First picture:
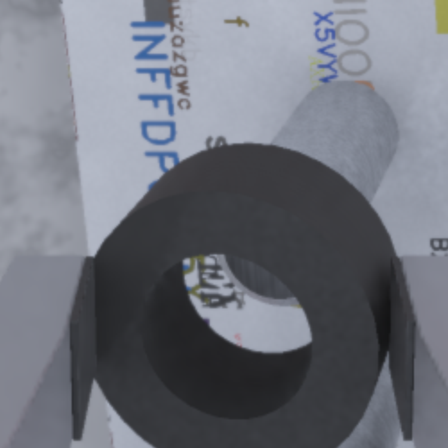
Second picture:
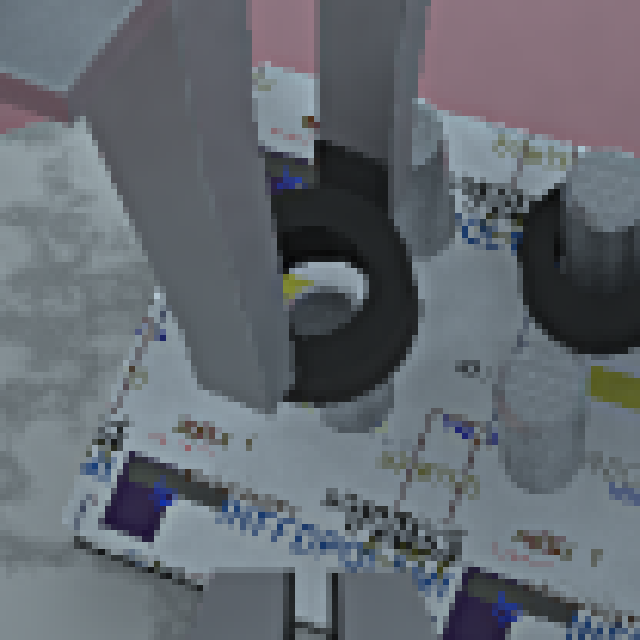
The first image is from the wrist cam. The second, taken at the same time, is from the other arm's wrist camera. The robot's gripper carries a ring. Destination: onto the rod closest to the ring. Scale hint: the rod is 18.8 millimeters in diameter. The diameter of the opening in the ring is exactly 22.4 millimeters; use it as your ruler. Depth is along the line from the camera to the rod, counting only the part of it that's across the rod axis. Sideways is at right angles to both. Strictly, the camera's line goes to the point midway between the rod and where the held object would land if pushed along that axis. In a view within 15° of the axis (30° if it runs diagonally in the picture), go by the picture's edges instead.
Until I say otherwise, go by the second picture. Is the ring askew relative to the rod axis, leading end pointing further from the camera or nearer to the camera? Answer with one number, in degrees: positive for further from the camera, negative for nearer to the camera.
0

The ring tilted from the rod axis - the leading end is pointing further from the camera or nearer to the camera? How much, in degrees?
0°

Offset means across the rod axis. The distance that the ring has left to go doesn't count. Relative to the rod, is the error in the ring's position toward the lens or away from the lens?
Toward the lens
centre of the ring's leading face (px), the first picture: (261, 277)
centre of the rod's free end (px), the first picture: (273, 250)
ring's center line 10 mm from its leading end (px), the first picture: (242, 309)
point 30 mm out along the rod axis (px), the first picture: (212, 350)
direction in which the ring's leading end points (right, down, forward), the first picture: [0.27, -0.21, 0.94]
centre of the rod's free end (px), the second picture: (322, 322)
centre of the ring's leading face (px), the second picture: (321, 312)
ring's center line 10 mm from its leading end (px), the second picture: (314, 295)
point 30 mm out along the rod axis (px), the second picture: (298, 267)
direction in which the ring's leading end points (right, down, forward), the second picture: [0.15, 0.37, 0.92]
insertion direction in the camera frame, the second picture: [0.15, 0.37, 0.92]
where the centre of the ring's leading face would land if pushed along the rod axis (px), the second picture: (326, 324)
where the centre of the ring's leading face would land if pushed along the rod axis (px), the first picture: (273, 257)
